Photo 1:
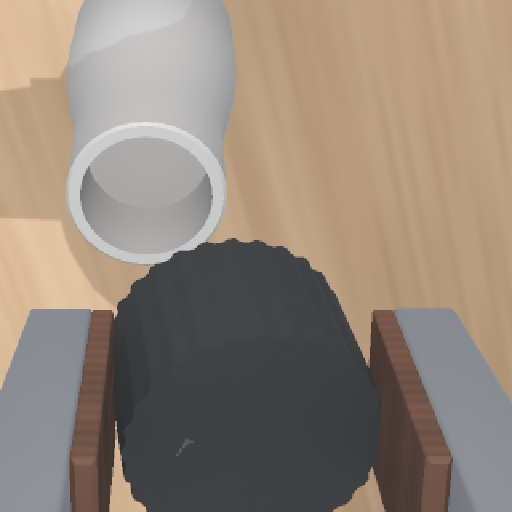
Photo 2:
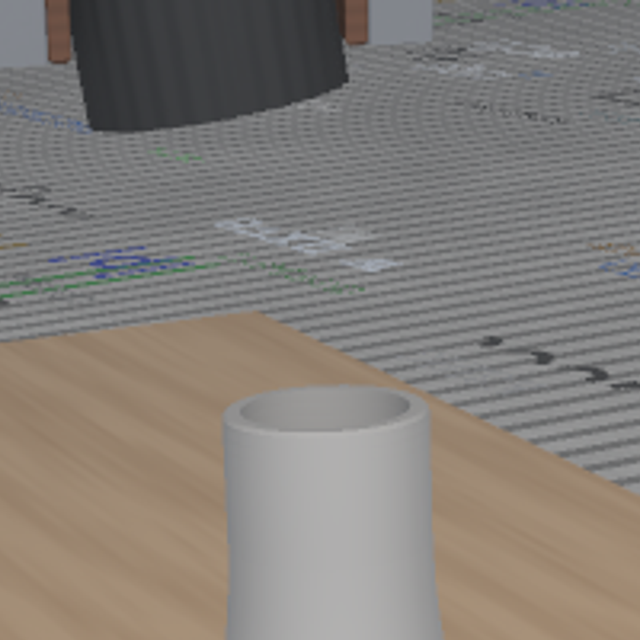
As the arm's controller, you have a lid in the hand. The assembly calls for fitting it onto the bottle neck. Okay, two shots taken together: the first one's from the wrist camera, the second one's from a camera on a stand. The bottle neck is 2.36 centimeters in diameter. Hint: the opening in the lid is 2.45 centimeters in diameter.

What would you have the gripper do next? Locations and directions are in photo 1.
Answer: Swing the lid's rear end 8 degrees left, pivoting on its leading end. Shift the lid 10.3 mm left and 2.1 mm toward the camera. Then slide it straight on.
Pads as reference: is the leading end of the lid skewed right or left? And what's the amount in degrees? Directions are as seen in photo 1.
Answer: Left, 8 degrees
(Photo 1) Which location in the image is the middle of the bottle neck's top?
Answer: (146, 197)
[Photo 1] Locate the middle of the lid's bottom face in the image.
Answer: (225, 341)
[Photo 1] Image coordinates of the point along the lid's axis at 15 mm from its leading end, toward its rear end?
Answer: (247, 420)
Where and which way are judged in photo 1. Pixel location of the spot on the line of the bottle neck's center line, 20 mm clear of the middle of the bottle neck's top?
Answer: (143, 266)
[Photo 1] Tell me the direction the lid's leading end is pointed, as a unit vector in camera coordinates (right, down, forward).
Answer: [-0.14, -0.49, 0.86]
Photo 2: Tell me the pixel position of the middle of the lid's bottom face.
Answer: (218, 103)
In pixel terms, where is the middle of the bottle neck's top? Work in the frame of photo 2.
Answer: (325, 407)
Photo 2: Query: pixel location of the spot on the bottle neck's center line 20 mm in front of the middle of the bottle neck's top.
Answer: (318, 232)
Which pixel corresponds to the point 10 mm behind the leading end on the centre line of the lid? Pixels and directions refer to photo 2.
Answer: (202, 11)
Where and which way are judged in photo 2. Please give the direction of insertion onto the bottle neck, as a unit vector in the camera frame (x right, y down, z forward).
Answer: [0.05, 0.94, 0.34]
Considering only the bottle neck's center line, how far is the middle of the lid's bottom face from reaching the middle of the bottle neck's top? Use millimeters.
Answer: 34.5 mm
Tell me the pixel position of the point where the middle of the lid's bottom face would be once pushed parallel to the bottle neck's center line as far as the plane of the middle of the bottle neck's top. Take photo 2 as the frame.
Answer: (233, 410)
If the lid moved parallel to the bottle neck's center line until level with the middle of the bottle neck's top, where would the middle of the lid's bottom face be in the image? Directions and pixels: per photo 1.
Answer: (216, 209)
